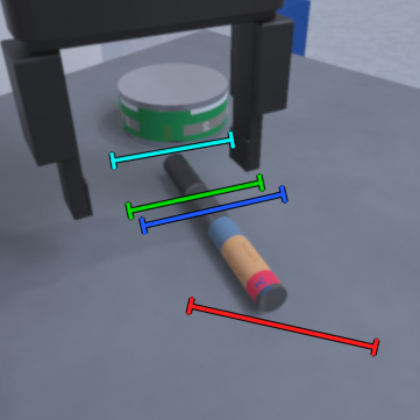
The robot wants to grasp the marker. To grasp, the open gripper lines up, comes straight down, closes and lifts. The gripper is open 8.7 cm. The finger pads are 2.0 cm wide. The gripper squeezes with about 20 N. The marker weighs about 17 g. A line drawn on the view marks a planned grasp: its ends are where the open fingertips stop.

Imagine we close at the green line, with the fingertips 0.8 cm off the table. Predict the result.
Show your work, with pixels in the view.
Open fingertips: (129, 210) and (260, 182)
Way in: clear.
The fingers overlap it by 0.8 cm from their tips.
Width at the pads: 1.6 cm
Once gripped, the pads press on it head-on.
Weight: about 17 g
Center of mass: (215, 219), 2.8 cm horizontally from the middle of where it's gripped
The pads can hold that.
Answer: It's held firmly, and lifts cleanly.
